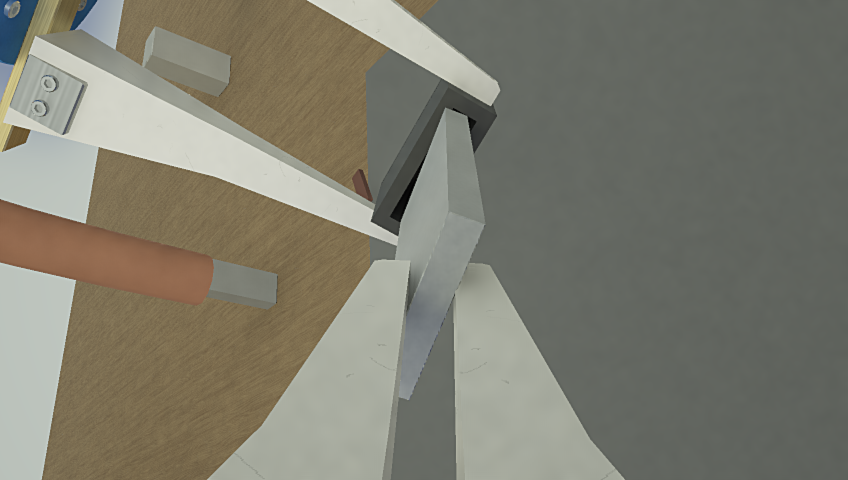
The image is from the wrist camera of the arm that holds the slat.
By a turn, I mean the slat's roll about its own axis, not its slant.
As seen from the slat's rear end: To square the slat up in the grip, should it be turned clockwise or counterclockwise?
Counterclockwise

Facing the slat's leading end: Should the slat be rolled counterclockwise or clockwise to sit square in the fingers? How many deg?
Clockwise, 19°

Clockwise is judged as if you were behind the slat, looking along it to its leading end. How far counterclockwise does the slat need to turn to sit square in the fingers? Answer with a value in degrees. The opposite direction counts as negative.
19

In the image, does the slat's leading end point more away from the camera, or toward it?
Away

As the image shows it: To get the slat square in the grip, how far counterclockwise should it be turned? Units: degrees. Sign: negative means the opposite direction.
19
